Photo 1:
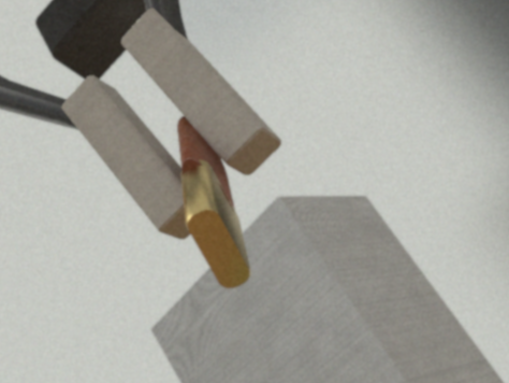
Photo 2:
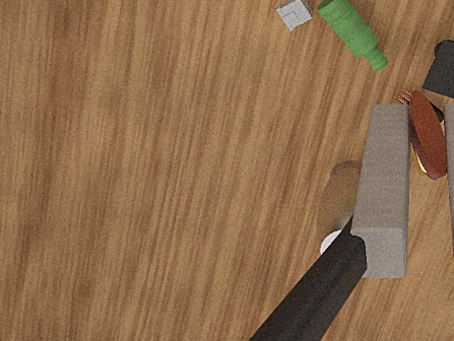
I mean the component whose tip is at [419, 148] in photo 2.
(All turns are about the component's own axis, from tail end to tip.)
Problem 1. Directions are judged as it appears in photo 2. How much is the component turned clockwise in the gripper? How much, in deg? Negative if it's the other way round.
-18
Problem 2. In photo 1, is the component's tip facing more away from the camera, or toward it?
toward
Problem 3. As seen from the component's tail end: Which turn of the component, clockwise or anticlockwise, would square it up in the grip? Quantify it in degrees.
clockwise, 18°
